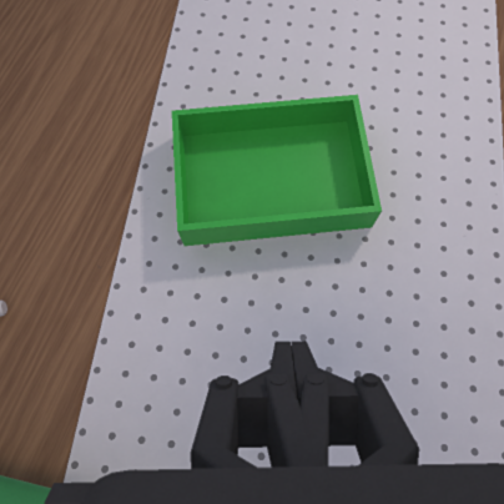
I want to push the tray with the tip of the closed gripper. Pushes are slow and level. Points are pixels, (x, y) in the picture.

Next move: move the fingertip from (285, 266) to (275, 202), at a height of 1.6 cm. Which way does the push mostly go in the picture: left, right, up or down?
up

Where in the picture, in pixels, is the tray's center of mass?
(272, 172)

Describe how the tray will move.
It slides along with almost no turn.
